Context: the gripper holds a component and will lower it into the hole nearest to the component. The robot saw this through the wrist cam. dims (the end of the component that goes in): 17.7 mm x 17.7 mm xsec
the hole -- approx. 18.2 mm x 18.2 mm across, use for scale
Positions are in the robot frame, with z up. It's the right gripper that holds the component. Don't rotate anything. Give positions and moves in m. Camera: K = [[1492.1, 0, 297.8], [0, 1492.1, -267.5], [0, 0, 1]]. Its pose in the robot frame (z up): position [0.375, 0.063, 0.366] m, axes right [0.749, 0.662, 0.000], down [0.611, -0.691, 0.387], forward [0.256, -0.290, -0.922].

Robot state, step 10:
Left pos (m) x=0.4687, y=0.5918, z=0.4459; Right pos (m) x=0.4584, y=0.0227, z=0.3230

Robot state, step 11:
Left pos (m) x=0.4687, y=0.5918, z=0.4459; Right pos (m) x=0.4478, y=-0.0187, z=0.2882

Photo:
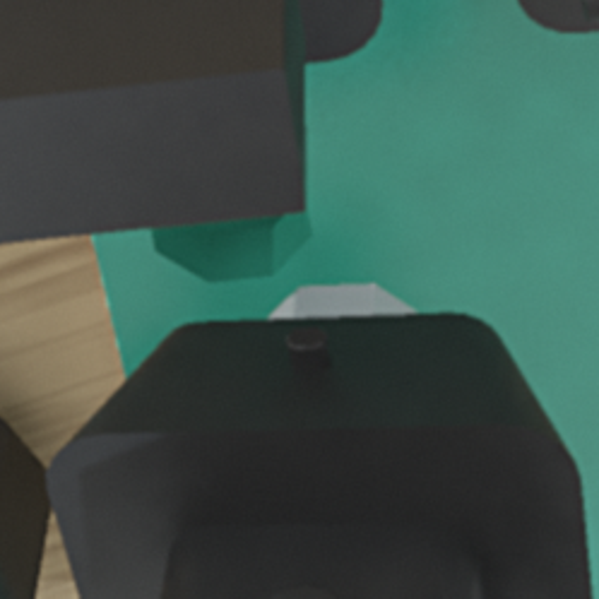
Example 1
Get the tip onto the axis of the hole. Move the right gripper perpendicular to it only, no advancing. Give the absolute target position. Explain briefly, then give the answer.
Now at x=0.4478, y=-0.0187, z=0.2882
Move by x=-0.0050, y=-0.0136, z=0.0000
x: 0.4478 - 0.0050 = 0.4428
y: -0.0187 - 0.0136 = -0.0323
z: 0.2882 + 0.0000 = 0.2882
So: x=0.4428, y=-0.0323, z=0.2882

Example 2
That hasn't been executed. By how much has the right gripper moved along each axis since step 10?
x=-0.0106, y=-0.0414, z=-0.0348
